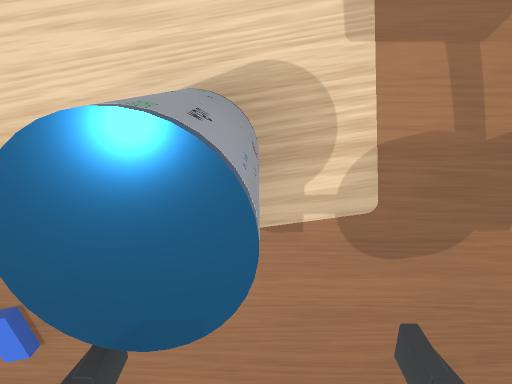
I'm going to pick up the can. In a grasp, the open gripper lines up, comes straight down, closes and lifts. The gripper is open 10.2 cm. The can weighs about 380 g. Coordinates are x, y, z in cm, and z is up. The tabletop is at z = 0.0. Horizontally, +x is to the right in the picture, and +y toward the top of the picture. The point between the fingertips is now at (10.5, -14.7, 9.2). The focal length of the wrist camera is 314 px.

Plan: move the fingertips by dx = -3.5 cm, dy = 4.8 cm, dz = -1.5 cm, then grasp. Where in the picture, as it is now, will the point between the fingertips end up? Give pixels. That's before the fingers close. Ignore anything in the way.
(165, 208)

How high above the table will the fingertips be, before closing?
7.7 cm

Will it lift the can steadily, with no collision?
Yes.
